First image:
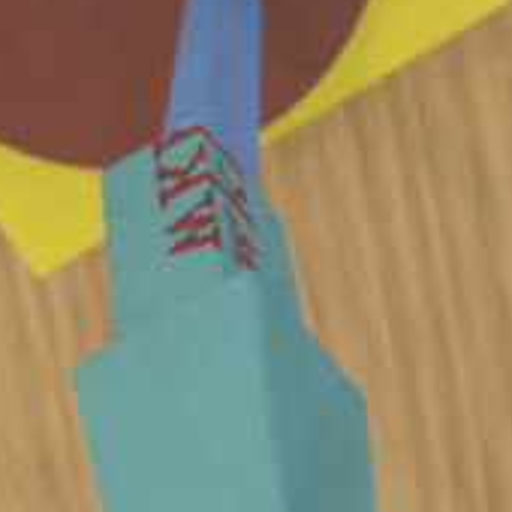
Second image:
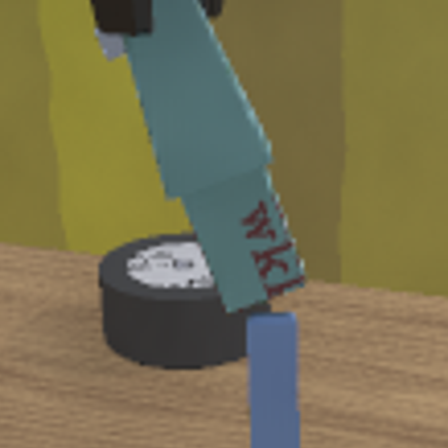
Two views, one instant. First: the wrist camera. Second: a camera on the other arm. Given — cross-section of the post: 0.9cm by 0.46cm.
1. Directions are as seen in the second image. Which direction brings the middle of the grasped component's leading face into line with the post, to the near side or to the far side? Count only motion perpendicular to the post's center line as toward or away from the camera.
Near side
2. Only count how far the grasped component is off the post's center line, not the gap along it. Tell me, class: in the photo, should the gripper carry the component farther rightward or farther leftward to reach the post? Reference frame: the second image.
It should carry it farther rightward.
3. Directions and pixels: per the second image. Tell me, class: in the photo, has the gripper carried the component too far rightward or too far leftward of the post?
It has carried it too far leftward.
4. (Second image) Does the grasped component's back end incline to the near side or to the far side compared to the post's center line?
Far side
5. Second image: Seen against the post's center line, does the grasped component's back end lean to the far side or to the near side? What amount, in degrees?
Far side, 2°
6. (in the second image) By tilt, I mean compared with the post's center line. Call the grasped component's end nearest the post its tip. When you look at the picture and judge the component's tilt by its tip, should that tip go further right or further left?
The tip should go further left.
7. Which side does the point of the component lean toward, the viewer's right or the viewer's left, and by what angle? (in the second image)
The viewer's right, 19°
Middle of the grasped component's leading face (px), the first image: (192, 197)
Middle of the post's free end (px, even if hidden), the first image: (210, 162)
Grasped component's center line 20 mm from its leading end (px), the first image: (217, 361)
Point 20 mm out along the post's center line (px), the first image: (202, 258)
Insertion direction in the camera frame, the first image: [0.00, -0.24, 0.97]
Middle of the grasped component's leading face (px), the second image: (266, 292)
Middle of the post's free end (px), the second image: (271, 313)
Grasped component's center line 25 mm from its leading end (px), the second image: (215, 159)
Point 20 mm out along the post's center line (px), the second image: (269, 202)
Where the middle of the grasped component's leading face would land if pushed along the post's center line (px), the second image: (266, 309)
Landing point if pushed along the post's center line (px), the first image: (194, 183)
